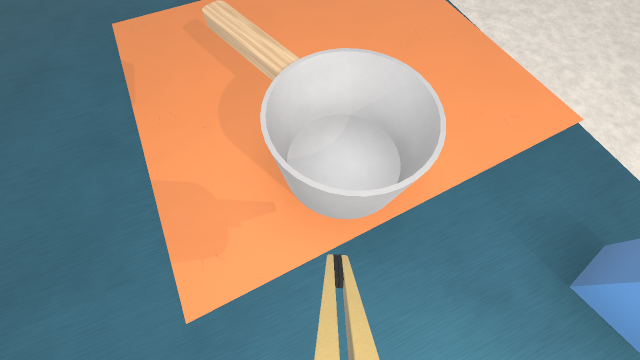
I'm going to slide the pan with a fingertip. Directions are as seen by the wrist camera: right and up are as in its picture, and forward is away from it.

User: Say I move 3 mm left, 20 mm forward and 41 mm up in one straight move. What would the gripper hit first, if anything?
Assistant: The pan
